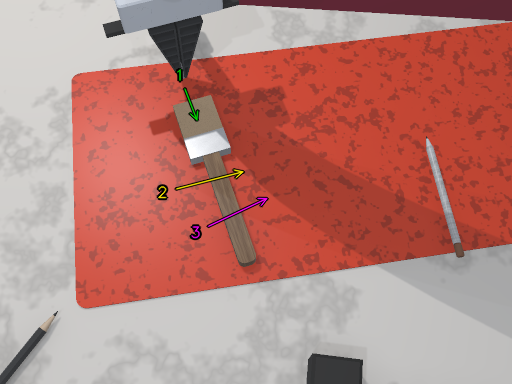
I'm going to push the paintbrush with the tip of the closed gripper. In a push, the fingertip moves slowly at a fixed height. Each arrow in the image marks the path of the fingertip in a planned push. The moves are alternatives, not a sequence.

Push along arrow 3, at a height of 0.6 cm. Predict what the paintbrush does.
It slides, and turns counterclockwise by about 30° (seen from above).

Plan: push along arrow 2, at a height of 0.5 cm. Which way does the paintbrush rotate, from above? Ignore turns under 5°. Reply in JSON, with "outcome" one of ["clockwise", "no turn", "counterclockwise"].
{"outcome": "counterclockwise"}
